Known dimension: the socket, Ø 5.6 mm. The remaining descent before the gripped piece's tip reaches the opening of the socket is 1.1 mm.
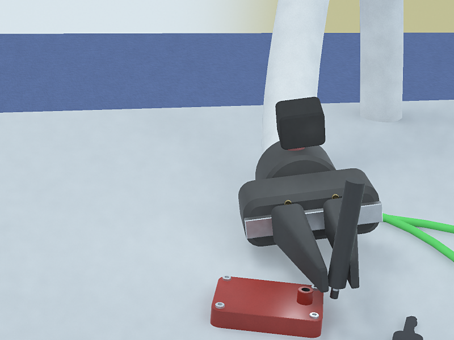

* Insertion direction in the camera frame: [-0.07, 0.94, 0.32]
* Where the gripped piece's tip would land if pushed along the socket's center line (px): (333, 299)
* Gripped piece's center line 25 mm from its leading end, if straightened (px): (337, 260)
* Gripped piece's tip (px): (333, 297)

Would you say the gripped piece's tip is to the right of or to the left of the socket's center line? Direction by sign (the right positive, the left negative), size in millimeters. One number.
+18
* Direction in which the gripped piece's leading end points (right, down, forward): [-0.14, 0.95, 0.29]

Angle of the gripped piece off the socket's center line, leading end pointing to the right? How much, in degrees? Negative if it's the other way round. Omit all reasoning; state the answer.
-4

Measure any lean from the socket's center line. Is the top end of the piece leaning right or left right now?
Right
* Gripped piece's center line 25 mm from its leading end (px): (340, 260)
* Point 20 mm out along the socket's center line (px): (308, 260)

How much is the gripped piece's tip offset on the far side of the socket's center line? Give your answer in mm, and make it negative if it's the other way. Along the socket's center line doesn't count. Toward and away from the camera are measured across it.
-9
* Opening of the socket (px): (305, 289)

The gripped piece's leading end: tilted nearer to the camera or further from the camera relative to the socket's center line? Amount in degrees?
Nearer, 2 degrees

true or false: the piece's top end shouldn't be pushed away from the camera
true
